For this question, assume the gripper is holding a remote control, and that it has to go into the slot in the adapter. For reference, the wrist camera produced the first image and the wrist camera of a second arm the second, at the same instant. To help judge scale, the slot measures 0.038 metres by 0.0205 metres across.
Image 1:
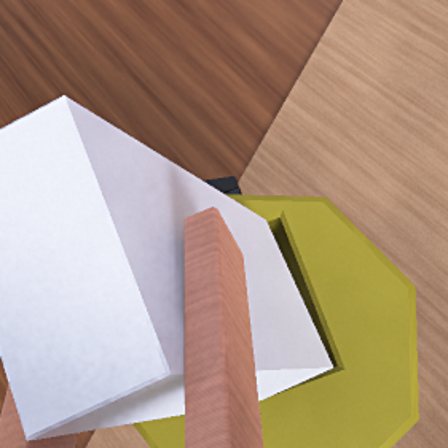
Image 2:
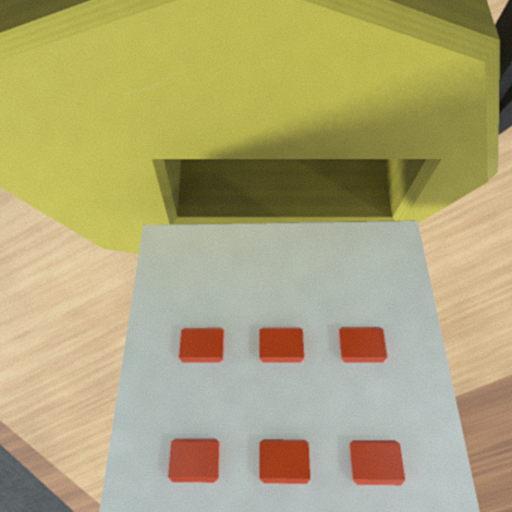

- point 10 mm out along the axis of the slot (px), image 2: (293, 256)
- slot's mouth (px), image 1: (268, 302)
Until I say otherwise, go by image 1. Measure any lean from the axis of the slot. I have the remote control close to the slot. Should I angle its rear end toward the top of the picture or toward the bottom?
Top
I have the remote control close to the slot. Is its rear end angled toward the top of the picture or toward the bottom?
Bottom
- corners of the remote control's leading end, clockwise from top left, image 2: (147, 224), (413, 220), (391, 282), (169, 284)
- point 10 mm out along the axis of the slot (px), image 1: (264, 297)
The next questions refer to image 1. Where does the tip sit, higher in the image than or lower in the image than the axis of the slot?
lower
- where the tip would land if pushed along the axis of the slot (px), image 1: (267, 313)
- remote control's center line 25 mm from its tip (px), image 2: (283, 439)
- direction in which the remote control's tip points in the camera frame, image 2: [0.02, -0.80, 0.60]
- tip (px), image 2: (278, 255)
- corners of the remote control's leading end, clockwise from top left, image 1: (199, 254), (265, 222), (331, 366), (259, 398)
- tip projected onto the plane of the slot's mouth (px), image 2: (276, 193)
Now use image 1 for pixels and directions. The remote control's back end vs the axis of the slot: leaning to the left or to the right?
left
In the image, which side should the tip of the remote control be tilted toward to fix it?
Left
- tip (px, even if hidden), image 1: (262, 308)
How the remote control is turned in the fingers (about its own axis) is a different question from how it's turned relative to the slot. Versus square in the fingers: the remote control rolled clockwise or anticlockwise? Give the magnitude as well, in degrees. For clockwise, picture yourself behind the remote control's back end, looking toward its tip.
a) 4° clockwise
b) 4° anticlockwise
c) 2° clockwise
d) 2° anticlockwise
b
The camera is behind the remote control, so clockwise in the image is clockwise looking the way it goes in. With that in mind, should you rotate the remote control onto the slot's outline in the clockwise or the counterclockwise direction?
Rotate it in the clockwise direction.
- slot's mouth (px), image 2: (290, 197)
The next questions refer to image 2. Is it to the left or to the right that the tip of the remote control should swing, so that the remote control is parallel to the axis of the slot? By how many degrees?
0°
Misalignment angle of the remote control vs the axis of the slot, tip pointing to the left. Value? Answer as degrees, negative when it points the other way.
0
